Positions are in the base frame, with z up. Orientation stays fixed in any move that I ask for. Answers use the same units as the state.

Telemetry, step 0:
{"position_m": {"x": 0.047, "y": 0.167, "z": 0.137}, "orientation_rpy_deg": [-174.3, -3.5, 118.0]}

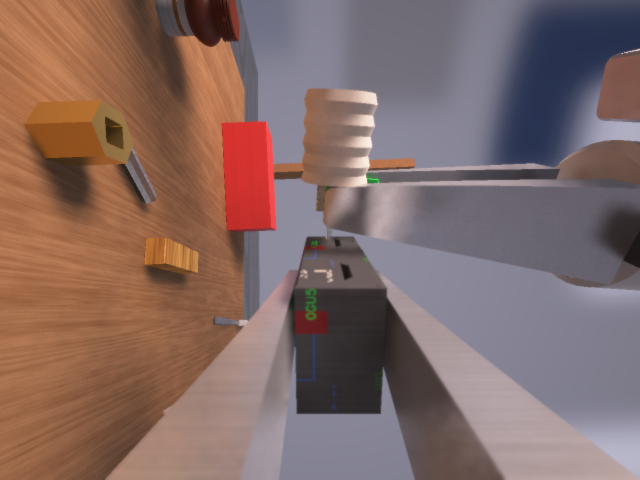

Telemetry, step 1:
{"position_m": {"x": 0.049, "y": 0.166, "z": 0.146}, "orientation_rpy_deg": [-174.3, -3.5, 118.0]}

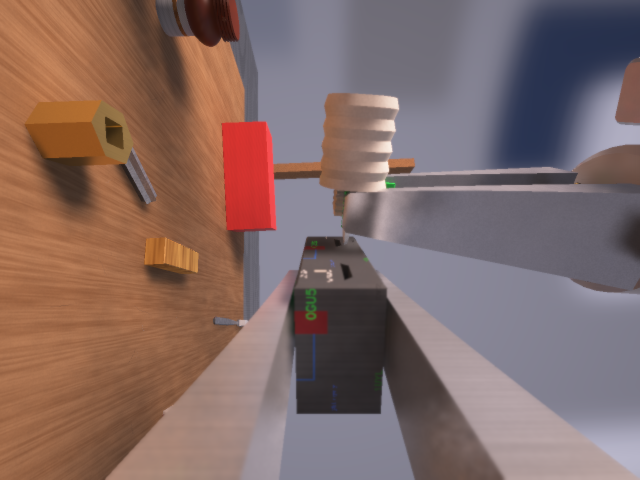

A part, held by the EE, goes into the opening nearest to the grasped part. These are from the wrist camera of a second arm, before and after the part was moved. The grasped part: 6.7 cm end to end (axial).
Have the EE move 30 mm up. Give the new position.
{"x": 0.049, "y": 0.166, "z": 0.176}
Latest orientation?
[-174.3, -3.5, 118.0]
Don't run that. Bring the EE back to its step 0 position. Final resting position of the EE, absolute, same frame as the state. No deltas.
{"x": 0.047, "y": 0.167, "z": 0.137}
